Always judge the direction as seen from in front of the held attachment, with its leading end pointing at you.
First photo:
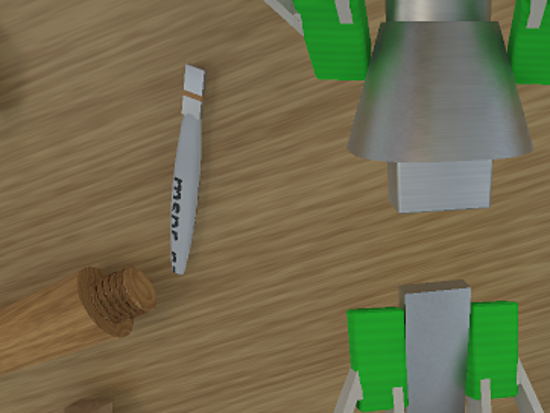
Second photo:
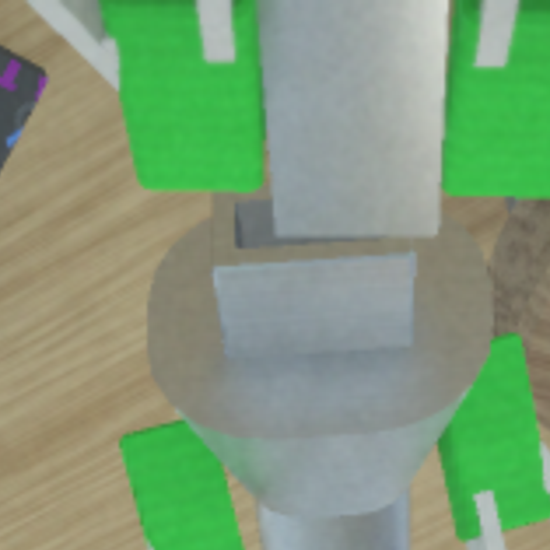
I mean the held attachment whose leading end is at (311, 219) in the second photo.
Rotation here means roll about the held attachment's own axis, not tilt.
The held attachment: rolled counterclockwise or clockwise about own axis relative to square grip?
Clockwise
